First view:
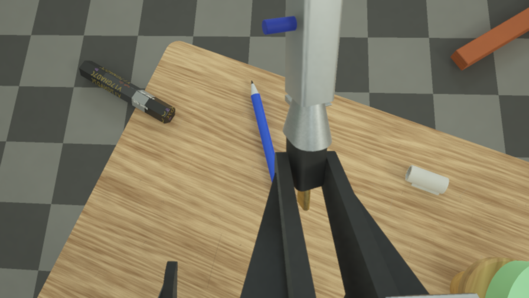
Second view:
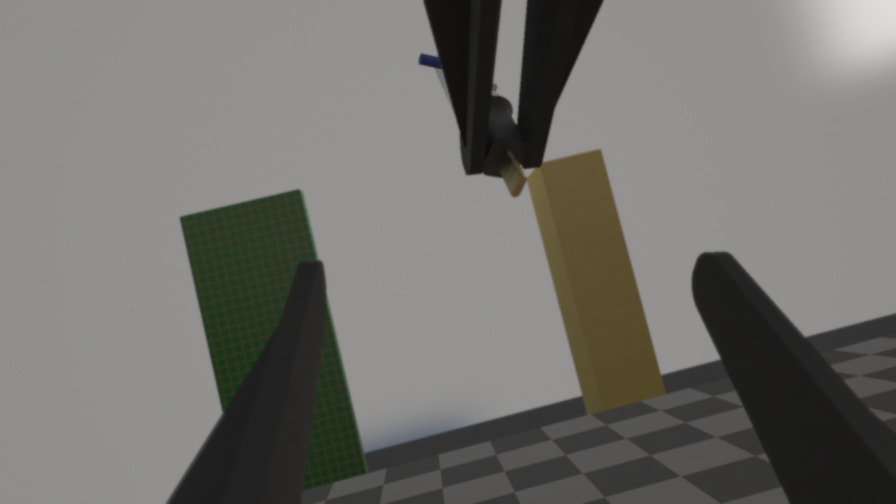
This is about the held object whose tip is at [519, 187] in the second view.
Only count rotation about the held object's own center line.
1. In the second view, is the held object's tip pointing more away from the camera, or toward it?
toward
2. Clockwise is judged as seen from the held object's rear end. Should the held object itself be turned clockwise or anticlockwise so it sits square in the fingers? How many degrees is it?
clockwise, 18.5°
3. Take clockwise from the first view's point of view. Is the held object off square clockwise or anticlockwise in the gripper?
anticlockwise
